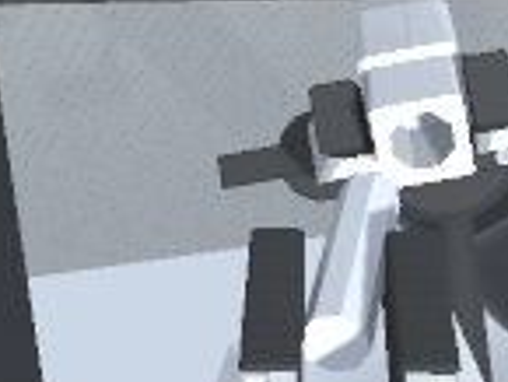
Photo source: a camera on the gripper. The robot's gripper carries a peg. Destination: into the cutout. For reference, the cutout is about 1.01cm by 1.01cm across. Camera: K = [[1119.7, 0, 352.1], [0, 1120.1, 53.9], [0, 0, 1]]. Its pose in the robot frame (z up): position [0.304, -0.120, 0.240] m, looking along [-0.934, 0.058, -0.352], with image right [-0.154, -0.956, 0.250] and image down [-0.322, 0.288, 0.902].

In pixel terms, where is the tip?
(370, 197)
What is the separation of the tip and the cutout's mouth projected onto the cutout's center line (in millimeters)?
2.6
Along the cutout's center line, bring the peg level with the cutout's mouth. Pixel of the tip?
(369, 188)
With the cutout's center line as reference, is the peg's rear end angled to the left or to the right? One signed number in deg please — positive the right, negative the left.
-10
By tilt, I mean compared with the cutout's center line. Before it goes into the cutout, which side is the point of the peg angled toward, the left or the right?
It's angled toward the right.
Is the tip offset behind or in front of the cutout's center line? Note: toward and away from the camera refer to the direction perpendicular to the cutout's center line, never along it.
Behind
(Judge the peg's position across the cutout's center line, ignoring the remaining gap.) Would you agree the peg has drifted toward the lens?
No
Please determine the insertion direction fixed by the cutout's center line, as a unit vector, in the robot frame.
[-0.71, -0.04, -0.70]
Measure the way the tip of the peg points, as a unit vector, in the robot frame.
[-0.71, -0.22, -0.67]
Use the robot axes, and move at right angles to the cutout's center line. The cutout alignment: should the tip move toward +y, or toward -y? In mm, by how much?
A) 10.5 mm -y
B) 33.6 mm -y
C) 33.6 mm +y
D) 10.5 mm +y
A
